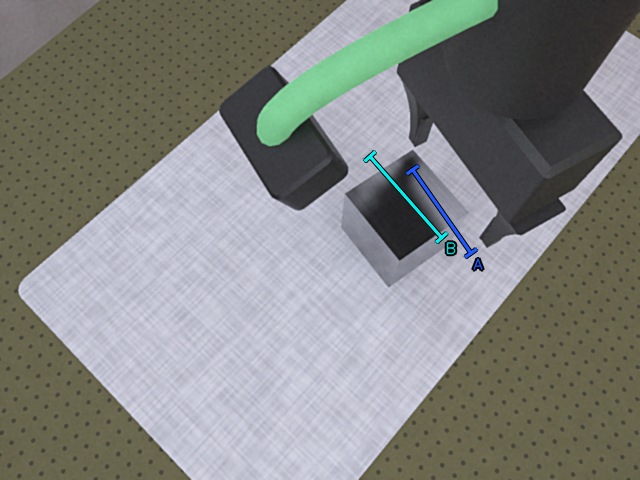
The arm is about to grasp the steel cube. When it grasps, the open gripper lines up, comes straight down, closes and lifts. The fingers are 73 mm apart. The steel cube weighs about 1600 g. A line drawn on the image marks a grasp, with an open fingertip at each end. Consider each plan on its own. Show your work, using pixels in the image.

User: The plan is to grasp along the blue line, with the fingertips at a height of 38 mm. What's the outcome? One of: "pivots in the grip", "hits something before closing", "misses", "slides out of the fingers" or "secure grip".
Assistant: Open fingertips: (412, 169) and (470, 253)
Way in: a finger hits the steel cube at (410, 156).
Answer: hits something before closing

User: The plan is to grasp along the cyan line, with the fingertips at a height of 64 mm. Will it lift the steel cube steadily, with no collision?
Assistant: Open fingertips: (370, 156) and (441, 237)
Way in: clear.
Between the pads: nothing. They close 6 mm short of it.
Answer: No
